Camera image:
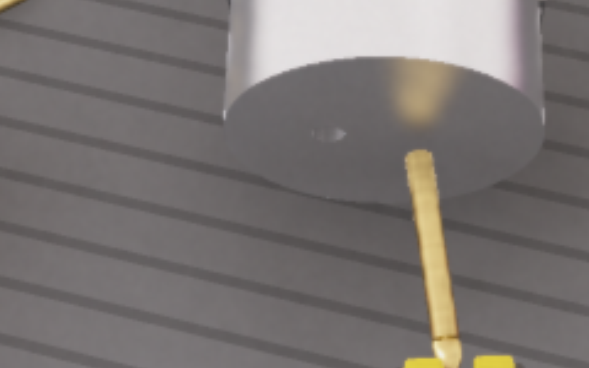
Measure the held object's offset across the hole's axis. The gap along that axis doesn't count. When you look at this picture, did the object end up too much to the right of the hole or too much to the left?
right

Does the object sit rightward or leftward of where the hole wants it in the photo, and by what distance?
Rightward, 13.9 mm

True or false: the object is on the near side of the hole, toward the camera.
False

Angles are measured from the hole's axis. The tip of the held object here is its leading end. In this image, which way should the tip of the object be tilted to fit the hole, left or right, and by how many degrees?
Right, 7.4 degrees

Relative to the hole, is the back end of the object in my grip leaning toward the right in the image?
Yes
